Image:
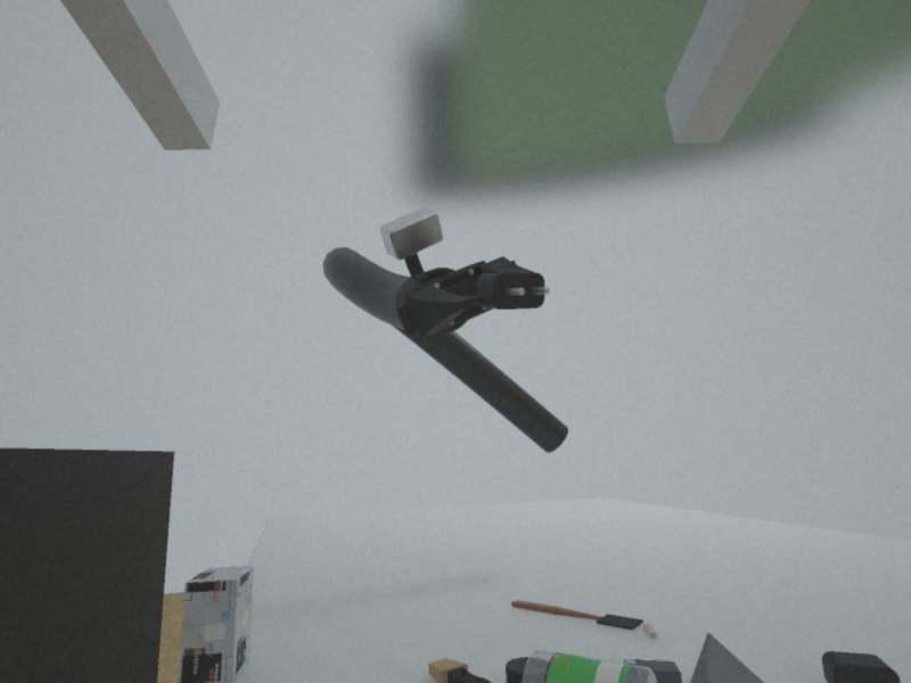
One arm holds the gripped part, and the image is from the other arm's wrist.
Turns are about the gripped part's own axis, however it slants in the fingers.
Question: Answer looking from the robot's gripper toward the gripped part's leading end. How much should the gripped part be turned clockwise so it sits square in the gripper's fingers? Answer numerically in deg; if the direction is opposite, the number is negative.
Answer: 19.3

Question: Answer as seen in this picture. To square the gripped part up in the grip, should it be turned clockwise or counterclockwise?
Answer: counterclockwise

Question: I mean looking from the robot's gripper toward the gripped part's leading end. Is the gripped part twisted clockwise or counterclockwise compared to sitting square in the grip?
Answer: counterclockwise
